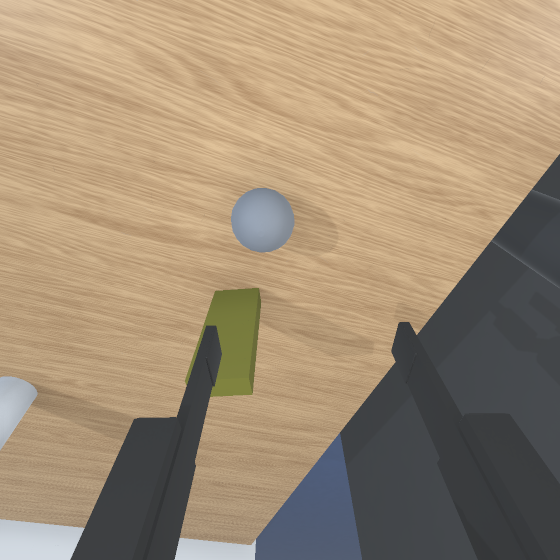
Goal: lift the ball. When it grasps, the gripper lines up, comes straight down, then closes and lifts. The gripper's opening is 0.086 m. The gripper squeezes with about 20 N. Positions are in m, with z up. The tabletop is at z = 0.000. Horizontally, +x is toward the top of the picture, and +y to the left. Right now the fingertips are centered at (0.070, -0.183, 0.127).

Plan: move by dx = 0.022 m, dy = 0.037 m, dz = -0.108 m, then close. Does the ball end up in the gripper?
Yes.
